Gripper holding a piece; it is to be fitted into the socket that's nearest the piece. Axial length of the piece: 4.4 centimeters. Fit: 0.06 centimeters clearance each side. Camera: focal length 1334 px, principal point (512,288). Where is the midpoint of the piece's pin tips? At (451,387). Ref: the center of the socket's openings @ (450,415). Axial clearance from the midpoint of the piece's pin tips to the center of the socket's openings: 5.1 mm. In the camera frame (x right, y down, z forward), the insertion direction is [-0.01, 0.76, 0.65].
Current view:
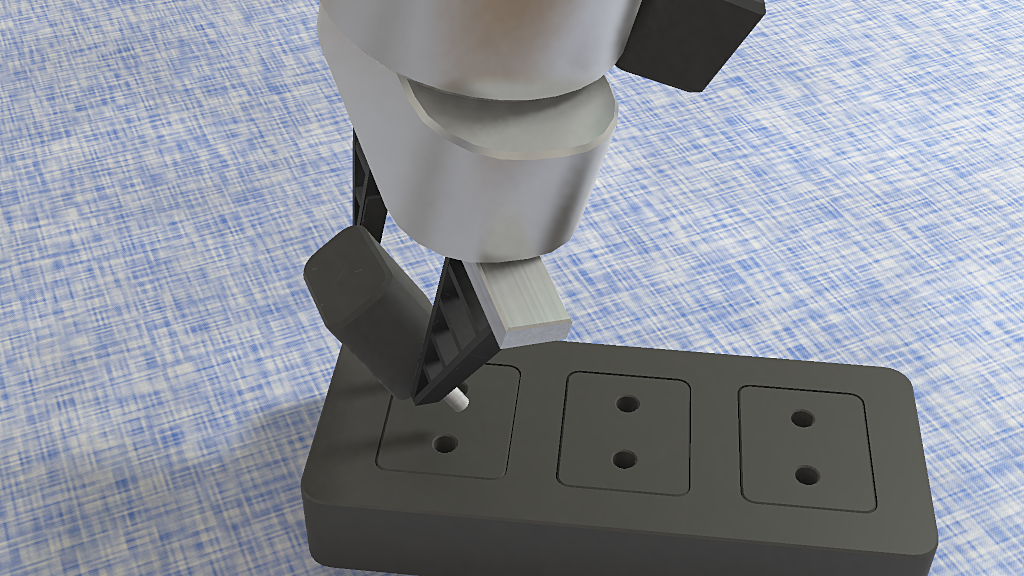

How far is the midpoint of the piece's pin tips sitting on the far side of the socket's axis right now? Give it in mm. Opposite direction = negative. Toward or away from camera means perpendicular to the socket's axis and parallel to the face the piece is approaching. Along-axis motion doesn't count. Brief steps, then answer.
Leading end at (451,387), socket at (450,415)
Gap along the axis ≈ 5.1 mm
Pushed straight in, it lands at (452,402)
Its miss has a component of 13.1 px away from the camera
Scale that way ≈ 2.85 px/mm
Offset = 13.1 / 2.85 = 4.6 mm
So: 4.6

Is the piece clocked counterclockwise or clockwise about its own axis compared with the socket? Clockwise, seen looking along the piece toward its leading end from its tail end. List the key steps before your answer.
Across its leading end, its midline runs from (445,393) to (458,382)
Matched to the socket, that would run from (445,390) to (458,385)
So it's rolled about 29° counterclockwise
So: counterclockwise

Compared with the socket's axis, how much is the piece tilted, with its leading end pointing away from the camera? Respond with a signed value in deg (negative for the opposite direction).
-4

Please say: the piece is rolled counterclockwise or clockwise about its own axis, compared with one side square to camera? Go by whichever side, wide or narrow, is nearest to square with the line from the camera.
clockwise

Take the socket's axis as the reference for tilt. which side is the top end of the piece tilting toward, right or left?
left

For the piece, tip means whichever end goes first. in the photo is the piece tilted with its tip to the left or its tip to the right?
right
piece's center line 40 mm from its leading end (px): (353,283)
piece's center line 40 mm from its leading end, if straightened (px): (448,264)
